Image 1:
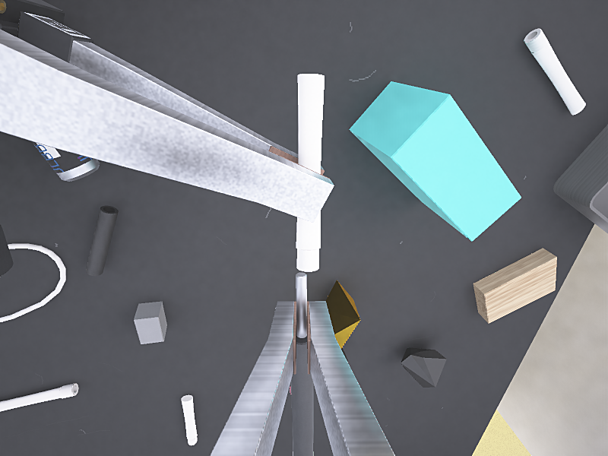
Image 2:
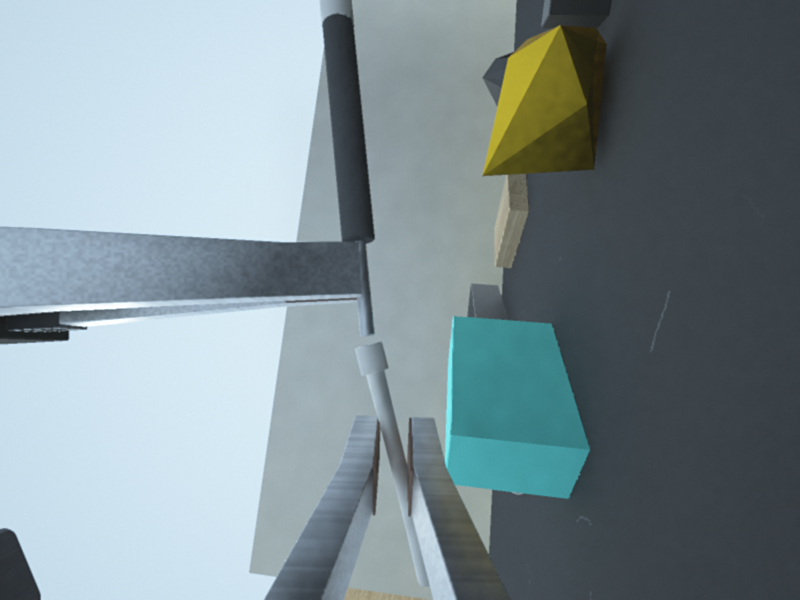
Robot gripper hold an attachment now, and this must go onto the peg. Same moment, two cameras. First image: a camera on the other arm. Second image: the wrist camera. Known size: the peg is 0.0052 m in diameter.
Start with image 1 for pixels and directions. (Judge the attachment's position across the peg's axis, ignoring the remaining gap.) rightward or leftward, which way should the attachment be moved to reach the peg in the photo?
leftward

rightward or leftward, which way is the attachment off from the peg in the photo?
rightward

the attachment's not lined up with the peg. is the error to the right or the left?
to the right

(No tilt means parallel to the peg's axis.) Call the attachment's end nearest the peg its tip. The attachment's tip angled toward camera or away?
toward
